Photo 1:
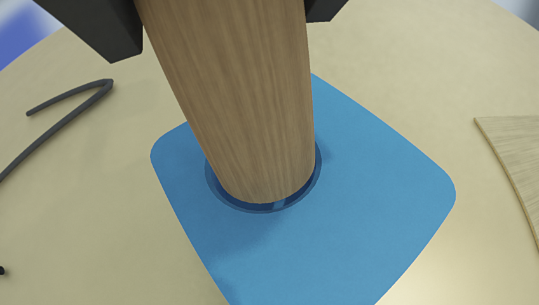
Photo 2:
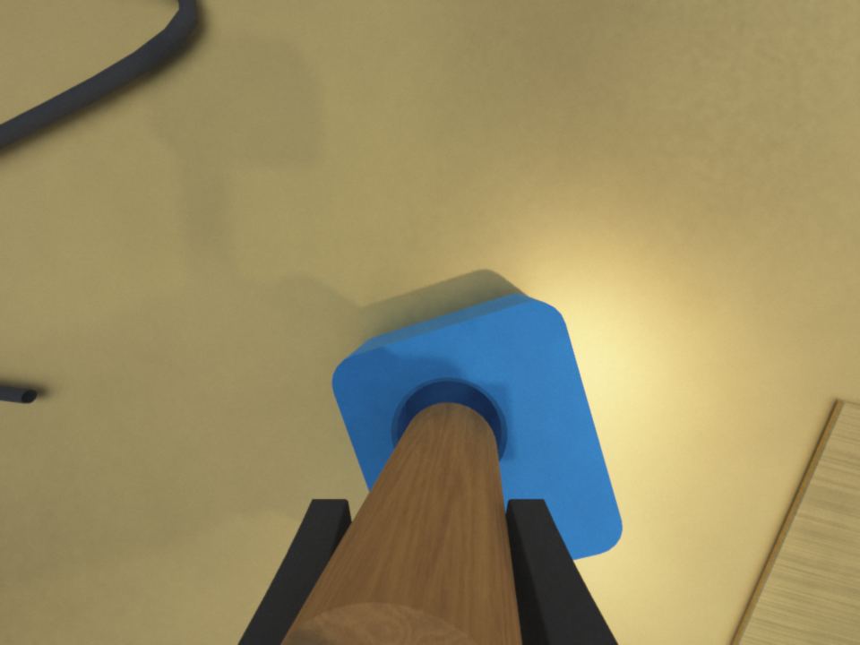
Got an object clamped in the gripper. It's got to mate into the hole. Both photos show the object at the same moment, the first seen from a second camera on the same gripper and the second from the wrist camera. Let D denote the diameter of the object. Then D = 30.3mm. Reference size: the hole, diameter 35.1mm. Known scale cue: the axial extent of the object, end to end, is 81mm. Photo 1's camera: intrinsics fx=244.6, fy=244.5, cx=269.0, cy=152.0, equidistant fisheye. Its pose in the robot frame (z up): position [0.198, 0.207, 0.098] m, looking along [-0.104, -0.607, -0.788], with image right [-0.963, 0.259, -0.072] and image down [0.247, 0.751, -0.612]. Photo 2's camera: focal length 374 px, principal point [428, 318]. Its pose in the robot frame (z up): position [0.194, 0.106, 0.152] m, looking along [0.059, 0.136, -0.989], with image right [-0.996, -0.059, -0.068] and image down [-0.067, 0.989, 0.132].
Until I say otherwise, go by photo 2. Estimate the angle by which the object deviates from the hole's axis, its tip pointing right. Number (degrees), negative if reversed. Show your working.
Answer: Tip at [449, 449]
50 mm back along its center line: [428, 550]
If it were straight, that would be at [446, 575]
The difference has a component of 18.4 px left
At about 5.31 px/mm, that's 18.4 / 5.31 = 3.5 mm
Its tail end leans asin(3.5 / 50) = 4° that way, so its tip points right
=> 4

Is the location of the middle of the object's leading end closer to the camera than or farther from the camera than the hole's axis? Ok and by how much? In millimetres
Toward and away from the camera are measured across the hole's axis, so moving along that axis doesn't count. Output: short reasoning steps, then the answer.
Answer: Photo 2: tip at [449, 449], hole at [448, 433]
Photo 1: tip at [264, 159], hole at [261, 158]
Let g be the gap along the axis, d the offset away from photo 2's camera, and s the offset to the right in photo 2
s ≈ 0.3 mm
In photo 2 it looks 4.7 mm out along the axis: 0.42 g + 0.91 d = 4.7
In photo 1 it looks -0.4 mm out along the axis: 0.6 g - 0.79 d + 0.12 s = -0.4
Solving: g = 3.8 mm, d = 3.4 mm
=> farther, 3.4 mm

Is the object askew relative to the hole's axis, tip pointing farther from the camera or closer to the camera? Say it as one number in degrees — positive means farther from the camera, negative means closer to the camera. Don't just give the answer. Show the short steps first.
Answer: If it were straight, the object would be seen about 27° from end-on
It's seen about 22° from end-on
Its tail end leans 27 - 22 = 5° closer to the camera, so its tip points farther from the camera
=> 5
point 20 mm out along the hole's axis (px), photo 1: [254, 113]
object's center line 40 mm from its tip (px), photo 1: [229, 31]
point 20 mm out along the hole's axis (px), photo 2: [447, 465]
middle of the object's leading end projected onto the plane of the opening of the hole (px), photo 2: [449, 443]
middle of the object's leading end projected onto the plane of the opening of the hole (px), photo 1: [265, 166]
